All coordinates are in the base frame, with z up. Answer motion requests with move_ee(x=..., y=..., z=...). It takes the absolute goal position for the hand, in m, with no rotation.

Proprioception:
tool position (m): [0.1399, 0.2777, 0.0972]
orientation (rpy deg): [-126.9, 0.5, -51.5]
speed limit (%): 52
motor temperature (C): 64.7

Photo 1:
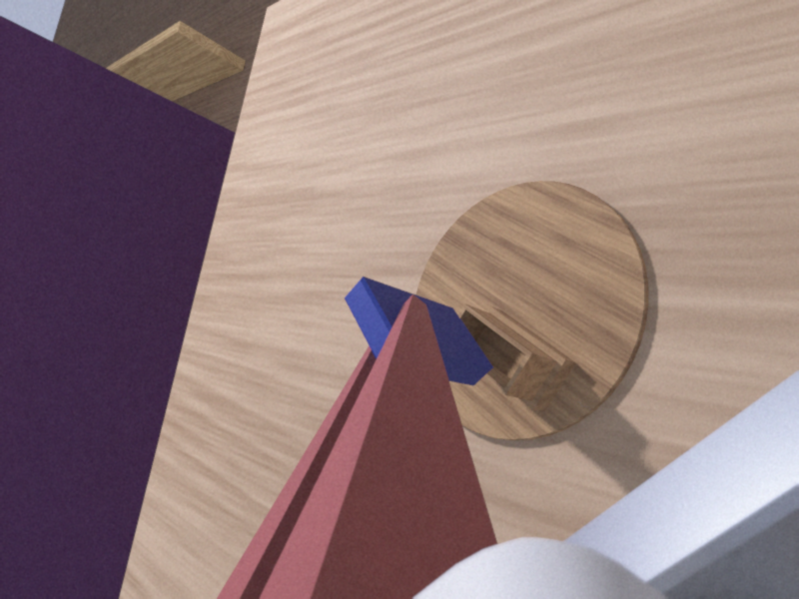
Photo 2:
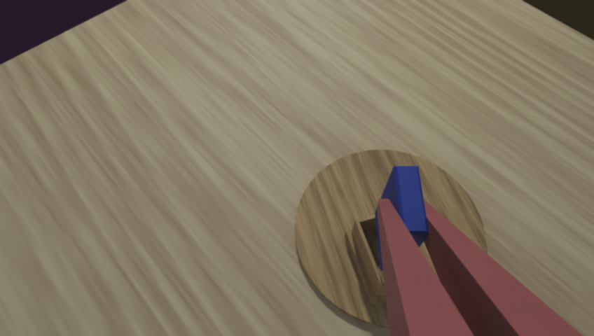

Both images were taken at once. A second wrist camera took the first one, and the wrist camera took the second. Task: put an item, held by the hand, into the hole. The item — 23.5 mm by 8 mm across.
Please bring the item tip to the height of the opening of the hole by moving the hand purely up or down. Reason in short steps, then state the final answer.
Now at [0.1399, 0.2777, 0.0972]
Move by [0.0000, 0.0000, -0.0105]
x: 0.1399 + 0.0000 = 0.1399
y: 0.2777 + 0.0000 = 0.2777
z: 0.0972 - 0.0105 = 0.0867
Answer: move_ee(x=0.1399, y=0.2777, z=0.0867)
